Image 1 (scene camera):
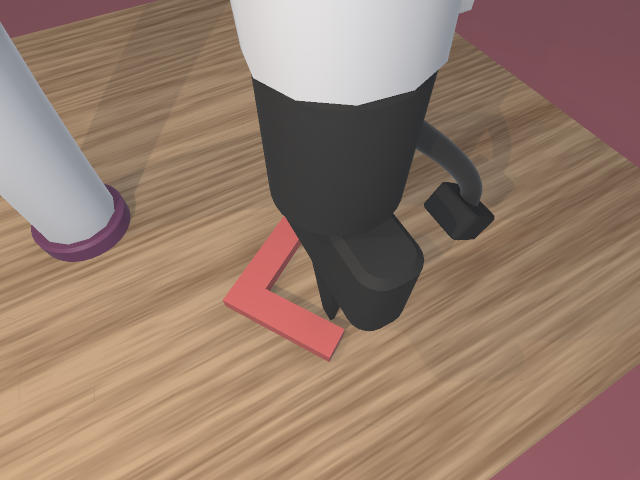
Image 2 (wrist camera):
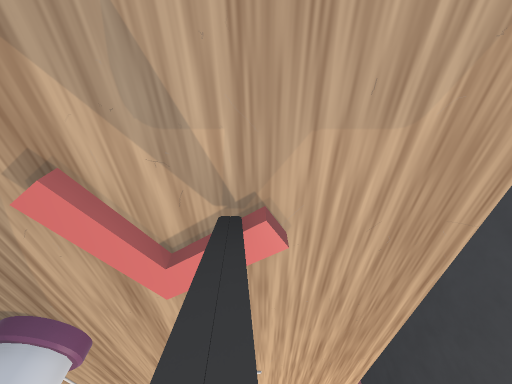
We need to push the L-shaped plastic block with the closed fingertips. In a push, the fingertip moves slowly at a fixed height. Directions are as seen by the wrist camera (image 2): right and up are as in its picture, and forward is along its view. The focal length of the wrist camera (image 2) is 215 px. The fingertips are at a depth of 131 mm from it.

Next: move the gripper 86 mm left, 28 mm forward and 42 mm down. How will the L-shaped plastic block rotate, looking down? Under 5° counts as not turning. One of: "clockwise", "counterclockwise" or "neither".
neither
